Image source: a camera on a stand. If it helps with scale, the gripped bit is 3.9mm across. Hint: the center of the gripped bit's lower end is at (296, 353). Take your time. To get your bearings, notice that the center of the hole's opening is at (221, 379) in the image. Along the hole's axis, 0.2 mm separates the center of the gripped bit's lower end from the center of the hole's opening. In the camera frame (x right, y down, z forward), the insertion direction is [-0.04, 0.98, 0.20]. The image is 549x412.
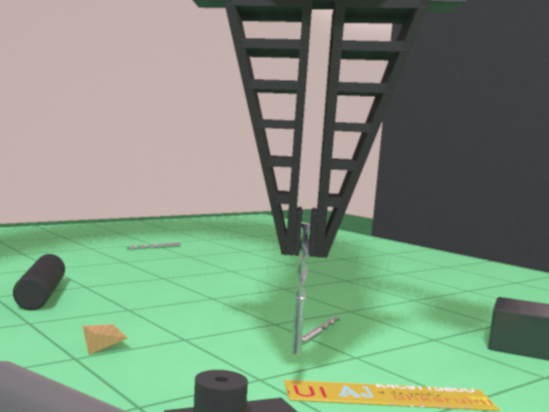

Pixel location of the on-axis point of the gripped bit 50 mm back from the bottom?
(305, 225)

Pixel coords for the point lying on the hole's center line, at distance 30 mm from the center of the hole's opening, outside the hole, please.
(225, 294)

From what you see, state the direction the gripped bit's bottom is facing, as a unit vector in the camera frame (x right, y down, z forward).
[-0.04, 0.98, 0.20]

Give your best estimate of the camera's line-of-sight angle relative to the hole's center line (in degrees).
68 degrees

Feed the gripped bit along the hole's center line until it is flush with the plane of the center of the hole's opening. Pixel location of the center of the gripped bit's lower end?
(296, 354)

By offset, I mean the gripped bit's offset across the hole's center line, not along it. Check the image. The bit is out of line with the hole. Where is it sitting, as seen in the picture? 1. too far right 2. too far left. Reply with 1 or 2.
1

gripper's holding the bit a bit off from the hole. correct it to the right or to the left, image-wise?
to the left

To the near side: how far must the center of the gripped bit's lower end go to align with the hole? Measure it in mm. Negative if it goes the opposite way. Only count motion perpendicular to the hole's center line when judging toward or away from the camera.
32.2

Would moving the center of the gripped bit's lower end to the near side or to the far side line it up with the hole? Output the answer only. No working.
near side

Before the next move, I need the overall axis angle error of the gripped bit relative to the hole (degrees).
0 degrees

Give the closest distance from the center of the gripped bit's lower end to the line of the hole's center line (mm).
41.6 mm
